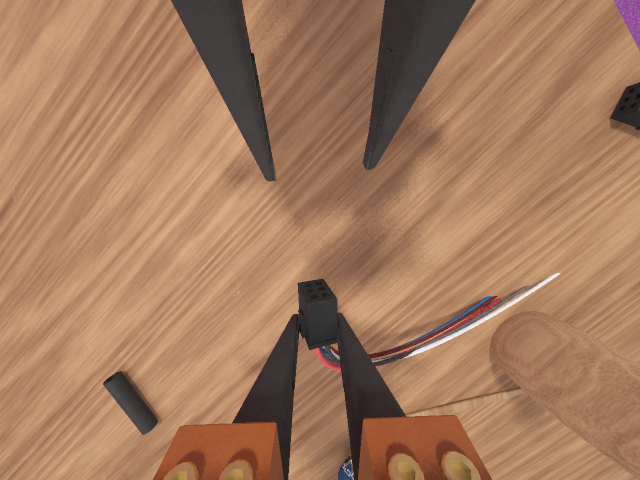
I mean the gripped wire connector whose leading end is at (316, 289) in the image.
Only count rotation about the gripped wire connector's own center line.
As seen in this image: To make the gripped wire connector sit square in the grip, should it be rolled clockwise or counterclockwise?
Clockwise
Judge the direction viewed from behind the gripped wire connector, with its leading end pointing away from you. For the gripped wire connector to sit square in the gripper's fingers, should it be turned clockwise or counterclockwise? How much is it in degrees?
Counterclockwise, 16°
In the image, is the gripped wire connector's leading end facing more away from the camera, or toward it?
Toward
